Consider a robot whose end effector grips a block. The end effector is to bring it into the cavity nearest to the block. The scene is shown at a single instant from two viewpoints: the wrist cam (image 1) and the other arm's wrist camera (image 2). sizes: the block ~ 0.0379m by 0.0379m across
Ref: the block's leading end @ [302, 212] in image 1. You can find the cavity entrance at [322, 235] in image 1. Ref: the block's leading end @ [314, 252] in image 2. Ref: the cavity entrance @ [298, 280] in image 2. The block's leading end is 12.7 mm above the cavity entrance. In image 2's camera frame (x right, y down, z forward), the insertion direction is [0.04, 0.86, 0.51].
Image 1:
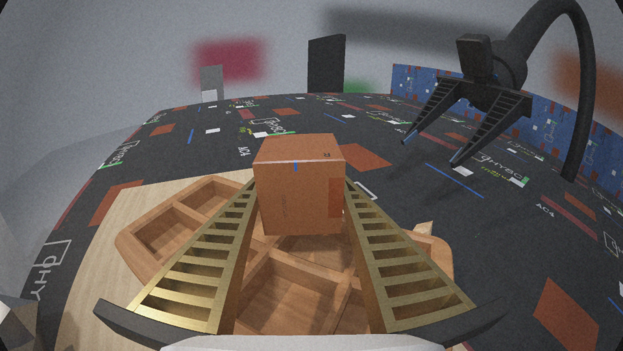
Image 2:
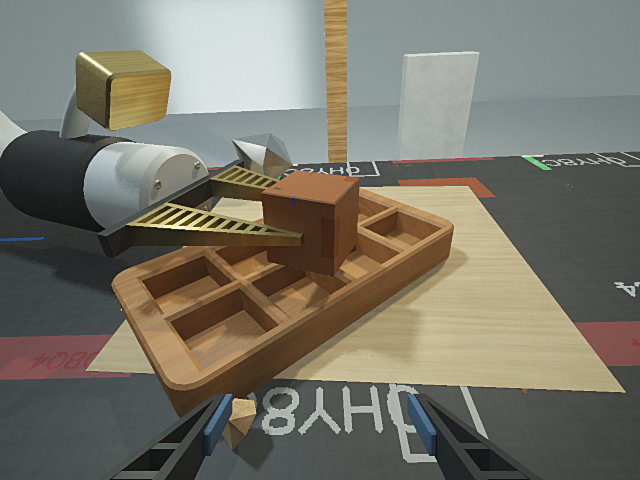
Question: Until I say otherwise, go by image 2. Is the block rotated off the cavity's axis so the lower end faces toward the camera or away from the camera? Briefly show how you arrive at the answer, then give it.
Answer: If it were straight, the block would be seen about 58° from end-on
It's seen about 59° from end-on
Its rear end leans 59 - 58 = 1° away from the camera, so its lower end points toward the camera
So: Toward
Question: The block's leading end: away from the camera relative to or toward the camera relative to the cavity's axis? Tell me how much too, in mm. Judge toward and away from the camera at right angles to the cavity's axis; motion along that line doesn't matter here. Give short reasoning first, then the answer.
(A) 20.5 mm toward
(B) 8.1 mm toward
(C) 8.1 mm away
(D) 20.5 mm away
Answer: Image 2: lower end at [314, 252], cavity at [298, 280]
Image 1: lower end at [302, 212], cavity at [322, 235]
Let g be the gap along the axis, d the offset away from image 2's camera, and s the offset to the right in image 2
s ≈ 9.9 mm
In image 2 it looks 14.8 mm out along the axis: 0.8 g + 0.6 d - 0.02 s = 14.8
In image 1 it looks 11.6 mm out along the axis: 0.72 g - 0.39 d + 0.57 s = 11.6
Solving: g = 12.7 mm, d = 8.1 mm
So: C
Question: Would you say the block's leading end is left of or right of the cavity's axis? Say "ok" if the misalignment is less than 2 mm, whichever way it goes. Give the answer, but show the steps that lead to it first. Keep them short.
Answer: Lower end at [314, 252], cavity at [298, 280]
Gap along the axis ≈ 12.7 mm
Pushed straight in, it lands at [315, 270]
Its miss has a component of 17.5 px right
Scale that way ≈ 1.76 px/mm
Offset = 17.5 / 1.76 = 9.9 mm
So: Right
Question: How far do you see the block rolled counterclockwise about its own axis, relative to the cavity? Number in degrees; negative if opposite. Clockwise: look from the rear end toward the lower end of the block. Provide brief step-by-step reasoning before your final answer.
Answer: Across its lower end, its midline runs from [285, 246] to [345, 258]
Matched to the cavity, that would run from [294, 240] to [336, 265]
So it's rolled about 27° counterclockwise
So: 27
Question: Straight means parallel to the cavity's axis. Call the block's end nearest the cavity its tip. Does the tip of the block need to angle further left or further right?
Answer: Further right
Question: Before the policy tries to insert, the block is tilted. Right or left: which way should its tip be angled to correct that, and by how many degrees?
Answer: Right, 2 degrees
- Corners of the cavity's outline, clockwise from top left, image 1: [306, 208], [362, 224], [343, 270], [276, 245]
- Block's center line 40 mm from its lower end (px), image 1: [299, 145]
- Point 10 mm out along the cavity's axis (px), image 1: [323, 222]
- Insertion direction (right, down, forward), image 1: [-0.02, 0.88, 0.47]
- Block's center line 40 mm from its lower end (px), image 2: [312, 184]
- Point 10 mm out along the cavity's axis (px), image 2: [297, 265]
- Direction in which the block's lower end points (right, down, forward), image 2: [0.01, 0.88, 0.48]
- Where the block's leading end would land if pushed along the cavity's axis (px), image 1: [302, 229]
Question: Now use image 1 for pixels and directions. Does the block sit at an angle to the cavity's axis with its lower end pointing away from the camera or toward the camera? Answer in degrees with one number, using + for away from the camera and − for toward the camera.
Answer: -1
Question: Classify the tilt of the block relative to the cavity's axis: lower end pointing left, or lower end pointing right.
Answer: Right
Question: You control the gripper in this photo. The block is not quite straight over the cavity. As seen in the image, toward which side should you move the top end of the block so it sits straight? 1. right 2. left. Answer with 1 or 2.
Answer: 1
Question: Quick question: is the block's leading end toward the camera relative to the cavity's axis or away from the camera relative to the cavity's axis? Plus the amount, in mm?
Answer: Away, 4.4 mm
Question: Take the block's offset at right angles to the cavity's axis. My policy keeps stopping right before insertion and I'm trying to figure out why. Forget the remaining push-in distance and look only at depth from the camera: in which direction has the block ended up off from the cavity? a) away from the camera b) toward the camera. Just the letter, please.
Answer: a
